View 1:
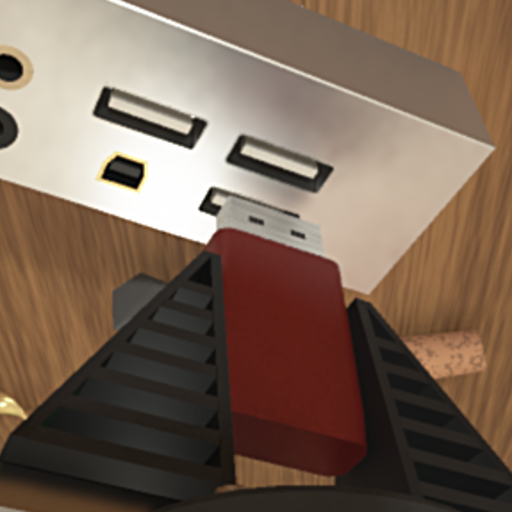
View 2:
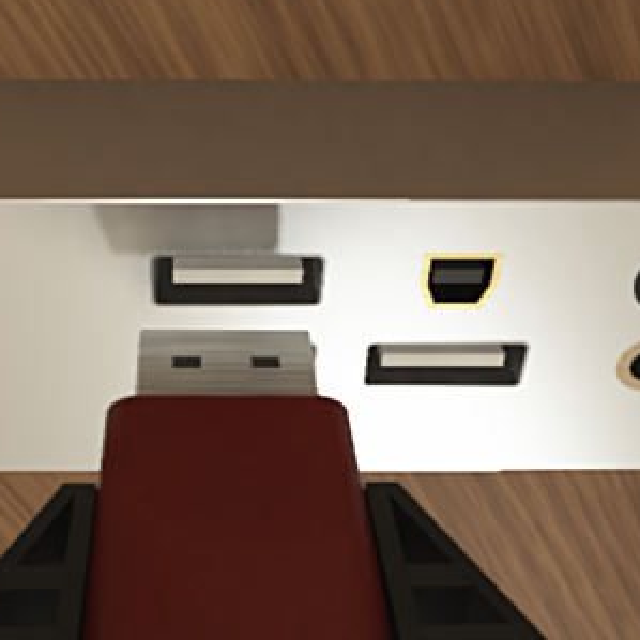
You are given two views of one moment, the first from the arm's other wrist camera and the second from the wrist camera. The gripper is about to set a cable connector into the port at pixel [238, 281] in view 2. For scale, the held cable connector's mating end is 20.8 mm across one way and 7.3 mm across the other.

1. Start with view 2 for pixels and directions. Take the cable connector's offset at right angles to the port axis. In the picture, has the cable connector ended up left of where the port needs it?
Yes
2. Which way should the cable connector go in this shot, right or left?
It should go right.
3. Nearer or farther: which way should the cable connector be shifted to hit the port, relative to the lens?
Nearer
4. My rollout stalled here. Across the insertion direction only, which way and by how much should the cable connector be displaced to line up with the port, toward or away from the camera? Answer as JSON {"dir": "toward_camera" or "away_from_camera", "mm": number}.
{"dir": "toward_camera", "mm": 4.8}
